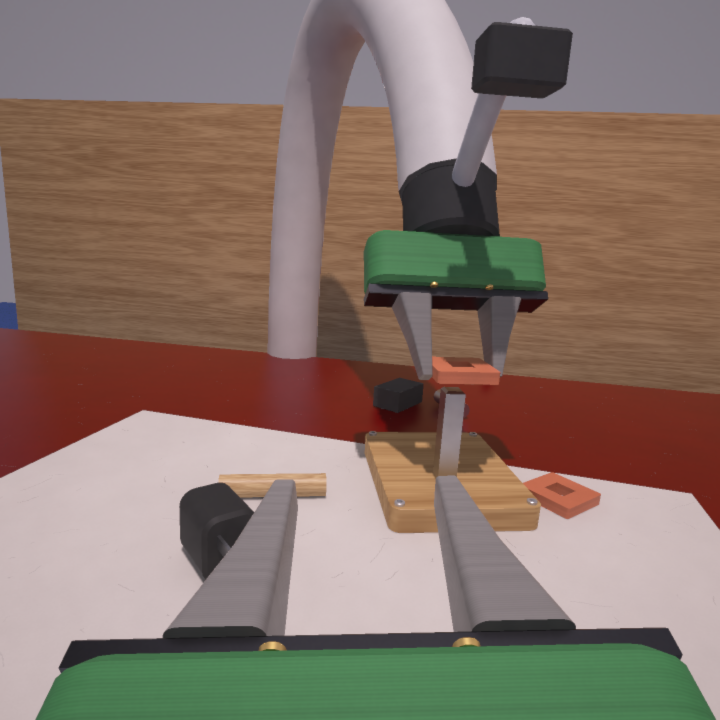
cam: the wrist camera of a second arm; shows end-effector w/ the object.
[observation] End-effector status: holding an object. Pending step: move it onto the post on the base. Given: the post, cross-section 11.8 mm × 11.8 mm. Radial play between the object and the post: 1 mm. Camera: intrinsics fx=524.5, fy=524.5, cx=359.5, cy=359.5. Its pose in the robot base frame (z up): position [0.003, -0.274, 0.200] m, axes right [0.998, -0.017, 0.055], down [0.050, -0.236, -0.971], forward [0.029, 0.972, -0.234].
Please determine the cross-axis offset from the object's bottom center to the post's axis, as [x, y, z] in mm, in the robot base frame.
[-3.4, -2.4, 0.0]
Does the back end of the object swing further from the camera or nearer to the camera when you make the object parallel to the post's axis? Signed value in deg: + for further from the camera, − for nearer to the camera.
0
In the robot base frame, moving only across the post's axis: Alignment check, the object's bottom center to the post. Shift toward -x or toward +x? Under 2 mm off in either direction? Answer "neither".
-x
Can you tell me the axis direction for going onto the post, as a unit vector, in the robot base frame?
[0.00, 0.00, -1.00]
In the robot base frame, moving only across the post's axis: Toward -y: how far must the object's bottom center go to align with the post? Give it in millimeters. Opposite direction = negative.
+2.4
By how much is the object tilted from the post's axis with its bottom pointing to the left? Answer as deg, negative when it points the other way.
0
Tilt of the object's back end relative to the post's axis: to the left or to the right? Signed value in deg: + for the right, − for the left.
0
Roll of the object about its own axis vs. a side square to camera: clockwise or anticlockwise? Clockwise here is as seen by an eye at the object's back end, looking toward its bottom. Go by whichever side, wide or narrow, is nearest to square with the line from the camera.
anticlockwise
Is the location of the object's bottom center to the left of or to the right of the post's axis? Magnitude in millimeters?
right, 2.7 mm
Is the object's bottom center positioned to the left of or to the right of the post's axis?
right
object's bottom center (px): (459, 375)
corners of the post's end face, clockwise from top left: (443, 386), (458, 386), (462, 391), (448, 391)
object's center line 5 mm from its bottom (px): (460, 367)
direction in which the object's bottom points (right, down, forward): [-0.05, 0.97, 0.23]
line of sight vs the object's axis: 76°
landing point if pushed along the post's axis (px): (458, 388)
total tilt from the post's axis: 0°
